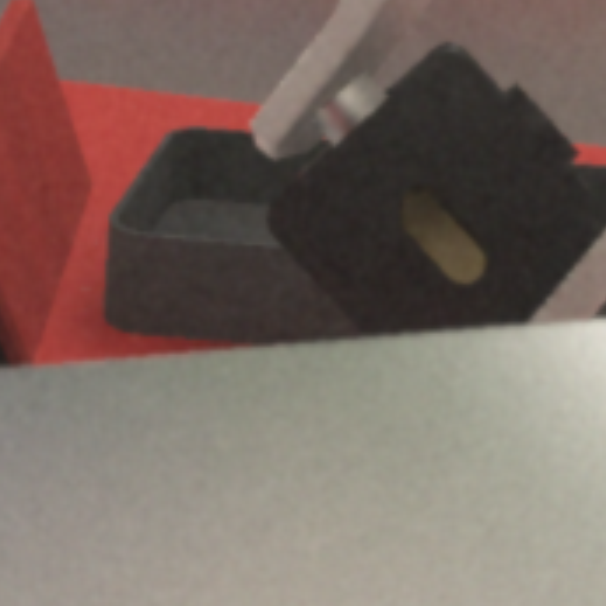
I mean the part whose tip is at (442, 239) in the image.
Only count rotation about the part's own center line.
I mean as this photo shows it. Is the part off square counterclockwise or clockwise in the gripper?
clockwise
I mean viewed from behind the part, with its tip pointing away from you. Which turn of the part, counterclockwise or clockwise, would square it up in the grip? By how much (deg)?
clockwise, 8°
